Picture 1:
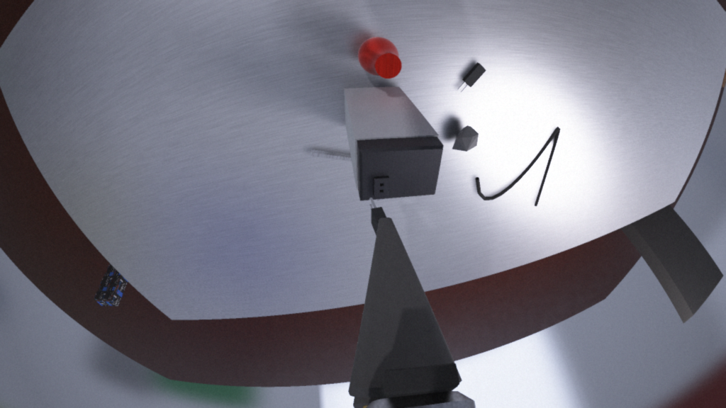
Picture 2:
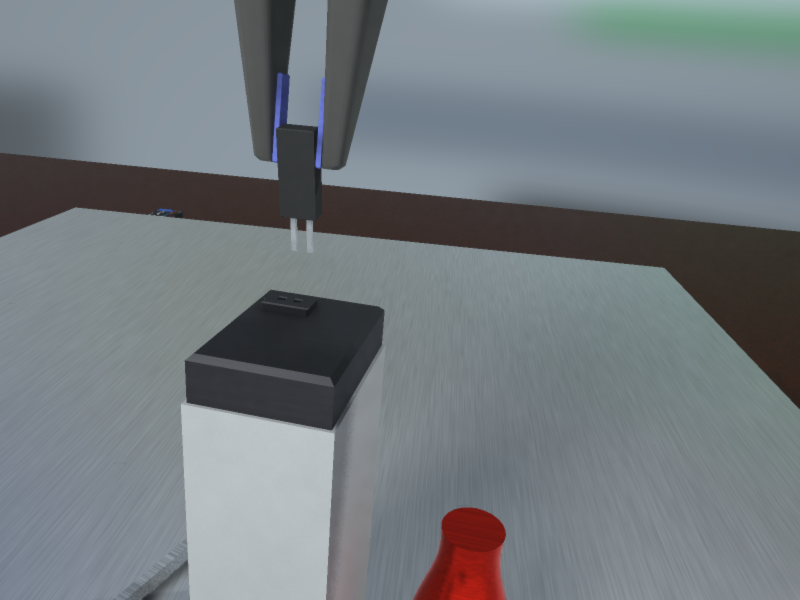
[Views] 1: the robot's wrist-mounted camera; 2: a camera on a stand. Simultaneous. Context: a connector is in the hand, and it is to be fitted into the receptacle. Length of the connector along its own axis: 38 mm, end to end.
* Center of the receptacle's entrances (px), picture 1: (381, 188)
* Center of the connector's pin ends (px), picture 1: (370, 201)
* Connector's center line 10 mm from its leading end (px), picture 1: (375, 212)
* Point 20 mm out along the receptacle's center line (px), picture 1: (387, 208)
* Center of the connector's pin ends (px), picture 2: (302, 250)
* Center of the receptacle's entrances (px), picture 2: (289, 299)
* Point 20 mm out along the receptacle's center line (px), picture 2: (290, 236)
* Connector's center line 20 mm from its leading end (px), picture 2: (300, 188)
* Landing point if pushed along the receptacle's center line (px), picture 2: (301, 290)
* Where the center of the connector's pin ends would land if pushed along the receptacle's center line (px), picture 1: (367, 188)

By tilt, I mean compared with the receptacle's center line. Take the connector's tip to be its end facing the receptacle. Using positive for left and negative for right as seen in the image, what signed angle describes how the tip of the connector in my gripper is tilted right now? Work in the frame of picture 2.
-3°

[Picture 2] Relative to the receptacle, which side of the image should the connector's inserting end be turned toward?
Left

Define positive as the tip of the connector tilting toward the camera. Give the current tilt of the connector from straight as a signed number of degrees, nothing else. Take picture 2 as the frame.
-7

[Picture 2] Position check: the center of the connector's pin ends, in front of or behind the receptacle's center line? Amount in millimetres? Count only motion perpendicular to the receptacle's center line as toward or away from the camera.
8.2 mm behind

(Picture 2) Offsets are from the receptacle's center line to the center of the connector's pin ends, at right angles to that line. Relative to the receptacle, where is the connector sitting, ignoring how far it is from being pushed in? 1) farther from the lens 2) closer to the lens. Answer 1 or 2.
1
